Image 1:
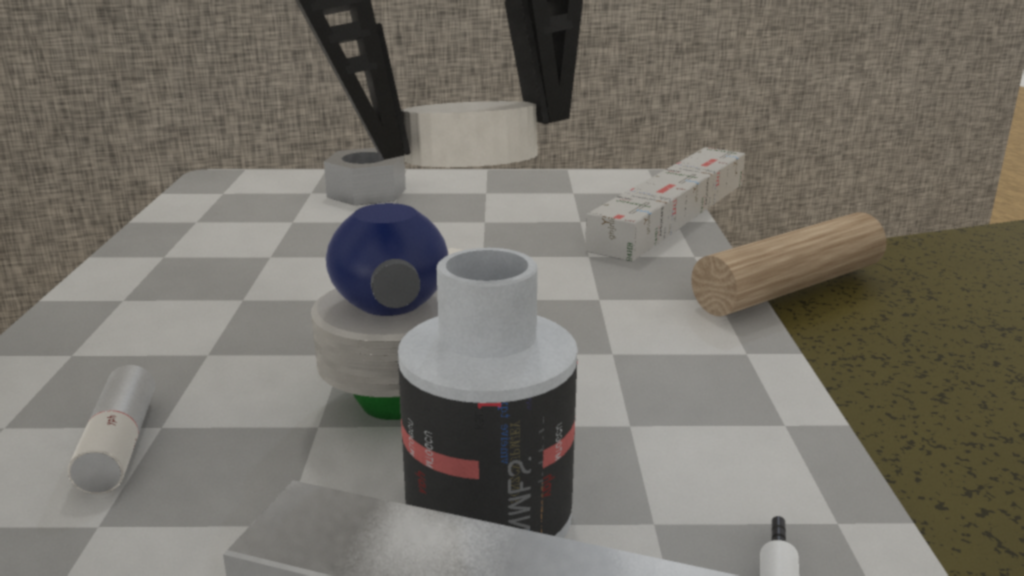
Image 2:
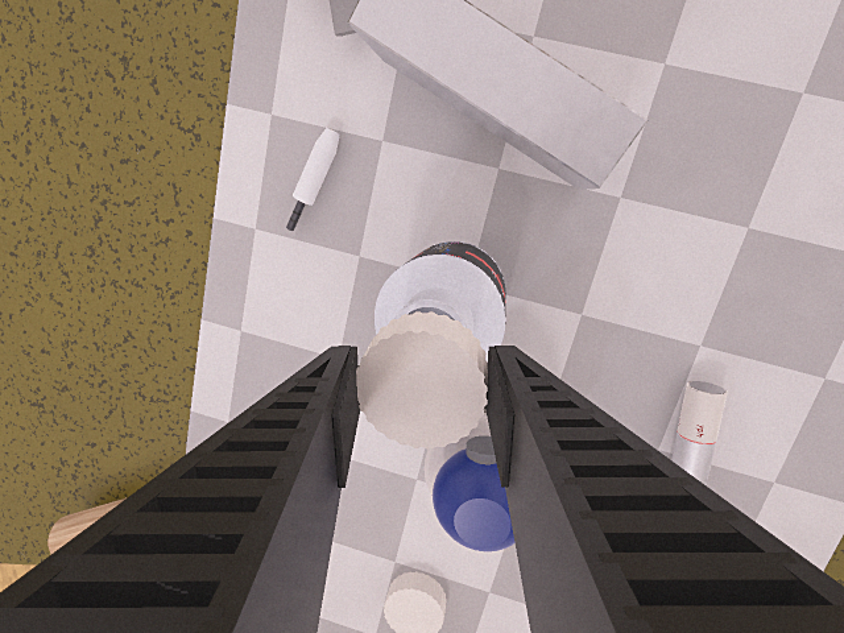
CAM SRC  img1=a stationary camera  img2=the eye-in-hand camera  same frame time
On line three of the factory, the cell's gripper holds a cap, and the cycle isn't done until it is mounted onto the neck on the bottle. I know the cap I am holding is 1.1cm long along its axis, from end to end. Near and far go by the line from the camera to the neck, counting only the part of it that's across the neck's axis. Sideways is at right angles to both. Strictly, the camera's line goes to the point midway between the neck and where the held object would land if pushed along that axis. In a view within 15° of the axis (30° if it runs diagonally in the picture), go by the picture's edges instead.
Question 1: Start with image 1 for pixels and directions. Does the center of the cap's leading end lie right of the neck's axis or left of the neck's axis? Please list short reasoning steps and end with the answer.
Leading end at (471, 157), neck at (487, 264)
Gap along the axis ≈ 26.4 mm
Pushed straight on, it lands at (473, 266)
Its miss has a component of 14.1 px left
Scale that way ≈ 4.24 px/mm
Offset = 14.1 / 4.24 = 3.3 mm
Answer: Left

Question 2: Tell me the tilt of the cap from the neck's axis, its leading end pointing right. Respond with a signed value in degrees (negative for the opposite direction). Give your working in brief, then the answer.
Leading end at (471, 157)
10 mm back along its center line: (469, 112)
If it were straight, that would be at (470, 113)
The difference has a component of 1.8 px left
At about 4.55 px/mm, that's 1.8 / 4.55 = 0.4 mm
Its back end leans asin(0.4 / 10) = 2° that way, so its leading end points right
Answer: 2

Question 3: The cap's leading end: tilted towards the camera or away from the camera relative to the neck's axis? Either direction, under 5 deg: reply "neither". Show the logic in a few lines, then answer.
If it were straight, the cap would be seen about 75° from end-on
It's seen about 83° from end-on
Its back end leans 83 - 75 = 8° away from the camera, so its leading end points towards the camera
Answer: Towards
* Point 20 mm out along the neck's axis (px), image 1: (486, 183)
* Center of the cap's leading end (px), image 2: (426, 369)
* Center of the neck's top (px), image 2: (428, 339)
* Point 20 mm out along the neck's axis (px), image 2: (417, 361)
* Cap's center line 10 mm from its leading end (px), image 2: (420, 390)
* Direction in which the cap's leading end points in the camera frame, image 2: [0.15, -0.37, 0.92]
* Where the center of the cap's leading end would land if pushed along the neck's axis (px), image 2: (440, 338)

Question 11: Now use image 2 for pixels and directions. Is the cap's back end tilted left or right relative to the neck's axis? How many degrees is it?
4 deg right
